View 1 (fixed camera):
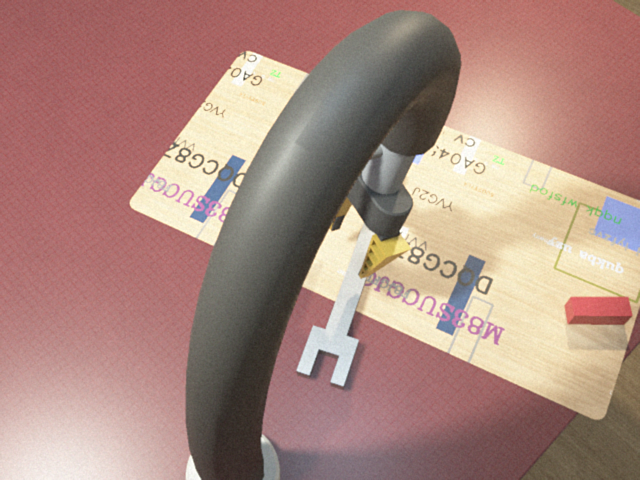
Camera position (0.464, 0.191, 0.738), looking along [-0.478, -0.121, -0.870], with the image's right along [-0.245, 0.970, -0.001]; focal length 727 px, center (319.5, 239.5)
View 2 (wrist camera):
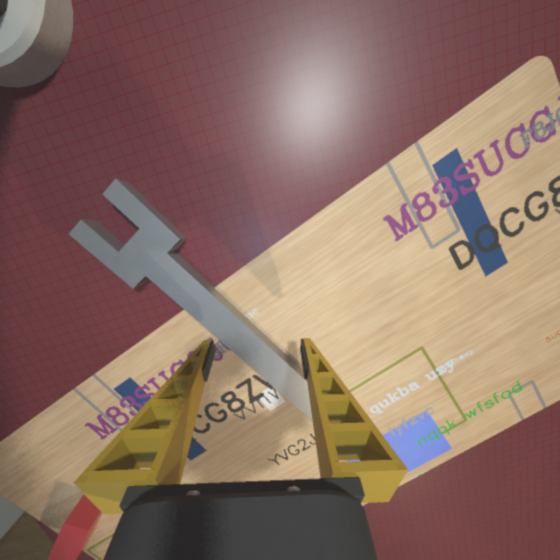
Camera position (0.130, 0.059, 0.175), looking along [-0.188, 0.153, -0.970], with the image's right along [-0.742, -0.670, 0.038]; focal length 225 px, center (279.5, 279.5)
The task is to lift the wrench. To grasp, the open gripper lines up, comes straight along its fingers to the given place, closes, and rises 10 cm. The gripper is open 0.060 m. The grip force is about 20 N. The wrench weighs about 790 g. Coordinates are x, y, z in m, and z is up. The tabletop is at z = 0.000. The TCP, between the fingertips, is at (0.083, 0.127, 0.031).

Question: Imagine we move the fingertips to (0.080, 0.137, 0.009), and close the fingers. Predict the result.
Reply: It slips out of the fingers as they lift.
